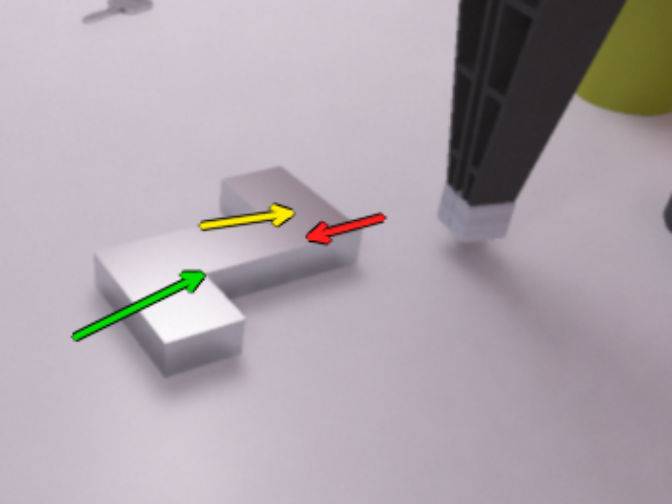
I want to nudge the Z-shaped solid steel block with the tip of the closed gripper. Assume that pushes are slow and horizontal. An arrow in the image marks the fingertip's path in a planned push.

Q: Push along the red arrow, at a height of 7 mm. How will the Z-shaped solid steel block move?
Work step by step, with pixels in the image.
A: The push goes from [381, 217] to [310, 236].
In the image, it goes mostly left.
The center of mass is at [230, 257].
The push's line passes through the center of mass.
Pushing left, through the center of mass, slides it with almost no turn.
Answer: It slides along with almost no turn.
